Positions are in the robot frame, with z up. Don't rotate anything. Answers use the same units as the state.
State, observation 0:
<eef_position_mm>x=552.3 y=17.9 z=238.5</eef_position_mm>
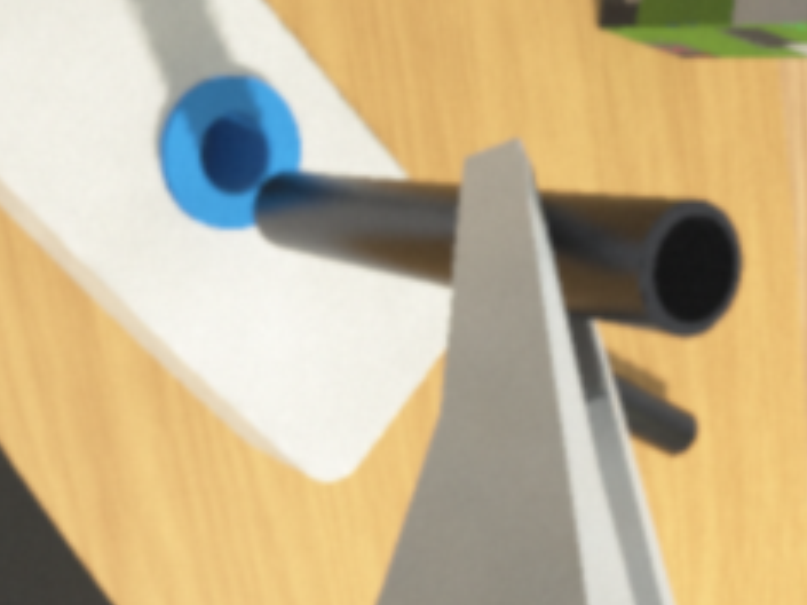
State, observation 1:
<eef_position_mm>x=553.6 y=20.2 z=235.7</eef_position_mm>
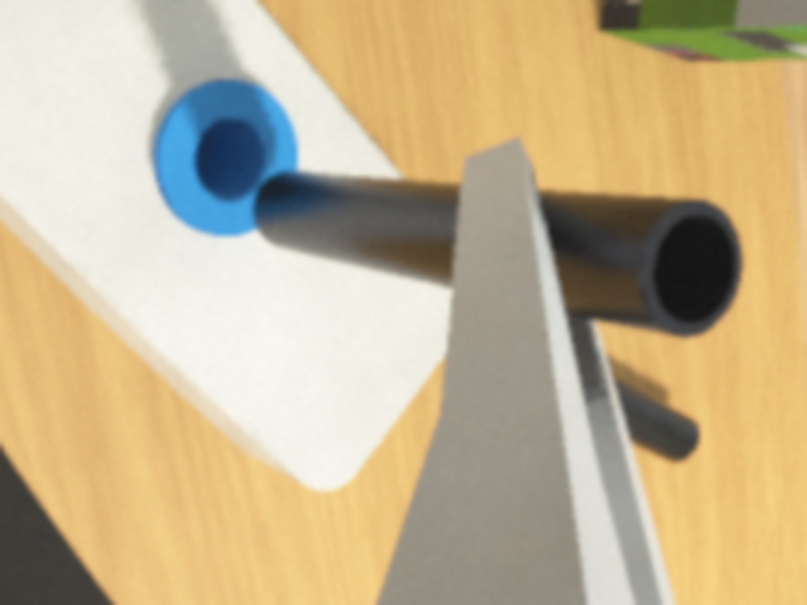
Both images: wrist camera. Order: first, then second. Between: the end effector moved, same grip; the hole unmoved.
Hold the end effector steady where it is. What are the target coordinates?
x=553.6 y=20.2 z=235.7

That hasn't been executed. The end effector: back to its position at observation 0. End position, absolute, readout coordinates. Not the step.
x=552.3 y=17.9 z=238.5
